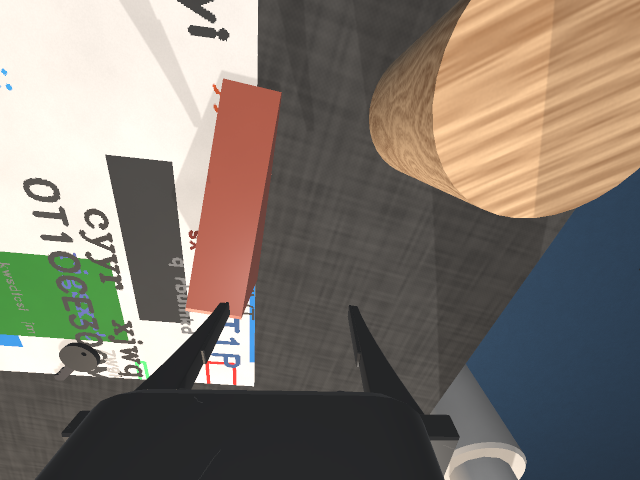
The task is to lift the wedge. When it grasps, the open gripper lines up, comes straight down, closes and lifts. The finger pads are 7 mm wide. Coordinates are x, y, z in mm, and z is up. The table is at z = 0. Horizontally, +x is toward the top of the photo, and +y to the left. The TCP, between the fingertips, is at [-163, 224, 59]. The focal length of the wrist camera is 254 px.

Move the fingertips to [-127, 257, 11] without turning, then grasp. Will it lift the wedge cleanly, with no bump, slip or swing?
Yes

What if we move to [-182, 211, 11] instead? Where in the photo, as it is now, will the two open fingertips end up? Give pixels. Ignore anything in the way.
[276, 284] and [358, 286]

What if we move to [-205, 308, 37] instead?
[109, 342] and [201, 343]

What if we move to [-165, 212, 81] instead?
[244, 347] and [385, 350]
